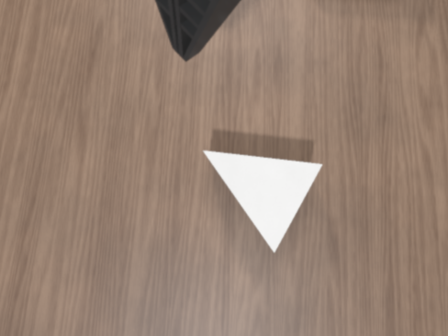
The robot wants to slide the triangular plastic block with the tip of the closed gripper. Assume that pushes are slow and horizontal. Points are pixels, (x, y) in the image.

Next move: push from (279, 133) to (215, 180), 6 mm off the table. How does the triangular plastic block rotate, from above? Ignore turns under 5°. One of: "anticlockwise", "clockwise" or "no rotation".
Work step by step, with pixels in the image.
In the image, it goes mostly left.
The center of mass is at (264, 188).
The push's line passes above the center of mass.
Pushing left, above the center of mass, turns it counterclockwise.
Answer: anticlockwise
